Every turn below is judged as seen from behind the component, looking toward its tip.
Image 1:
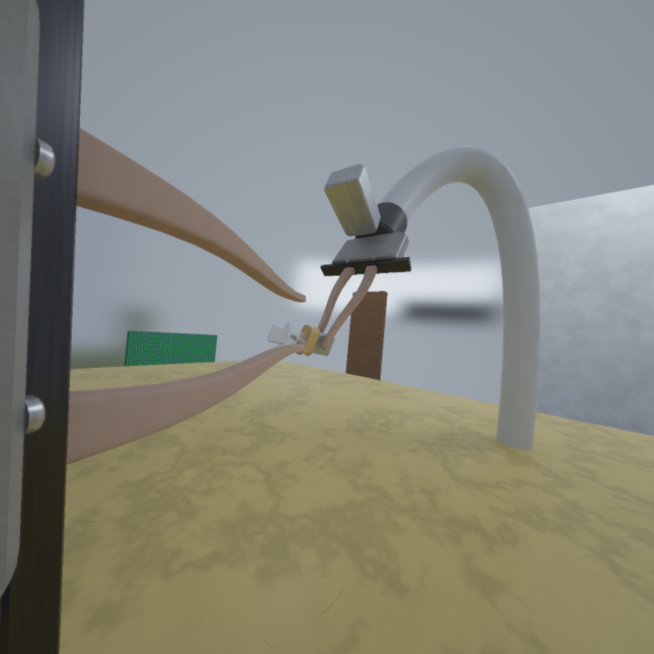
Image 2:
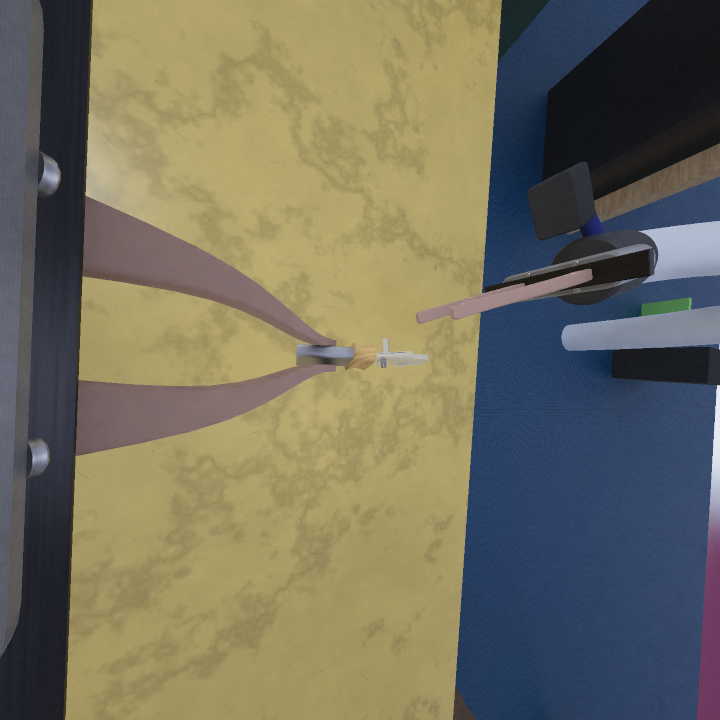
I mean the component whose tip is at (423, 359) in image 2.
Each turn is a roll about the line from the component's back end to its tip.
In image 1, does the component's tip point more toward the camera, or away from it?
Toward
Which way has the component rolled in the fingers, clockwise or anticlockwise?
Anticlockwise
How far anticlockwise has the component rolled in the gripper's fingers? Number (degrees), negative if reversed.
15
